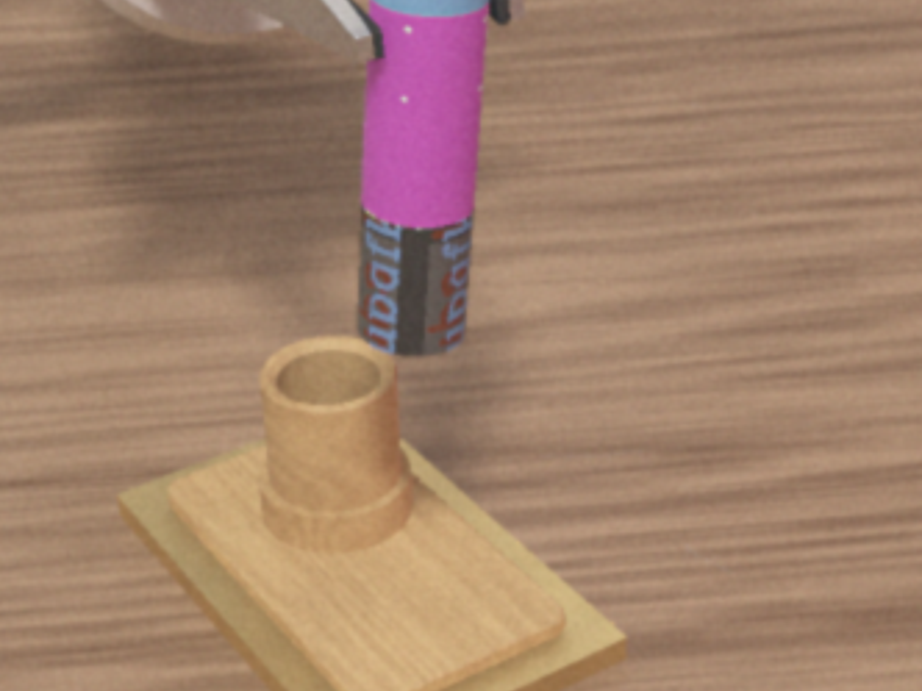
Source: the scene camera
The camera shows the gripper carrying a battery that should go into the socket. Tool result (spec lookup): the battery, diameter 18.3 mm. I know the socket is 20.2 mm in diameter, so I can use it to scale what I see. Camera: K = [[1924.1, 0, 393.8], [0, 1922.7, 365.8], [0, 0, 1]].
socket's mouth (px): [328, 371]
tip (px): [410, 330]
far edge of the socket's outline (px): [327, 344]
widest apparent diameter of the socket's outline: 104 px
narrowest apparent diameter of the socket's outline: 56 px
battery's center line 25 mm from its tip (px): [418, 196]
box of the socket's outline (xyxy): [276, 343, 380, 401]
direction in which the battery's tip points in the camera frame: [-0.04, 0.86, 0.51]

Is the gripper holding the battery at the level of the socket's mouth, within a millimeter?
no
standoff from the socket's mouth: 30.9 mm
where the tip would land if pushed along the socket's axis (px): [416, 479]

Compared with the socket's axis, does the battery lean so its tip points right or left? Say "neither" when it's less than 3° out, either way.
left

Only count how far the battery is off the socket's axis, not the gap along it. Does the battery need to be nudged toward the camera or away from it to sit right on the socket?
Away from it

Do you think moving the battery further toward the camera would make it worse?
Yes

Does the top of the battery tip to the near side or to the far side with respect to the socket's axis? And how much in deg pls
2° to the far side

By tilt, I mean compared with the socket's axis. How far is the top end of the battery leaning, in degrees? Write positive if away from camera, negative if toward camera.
+2°
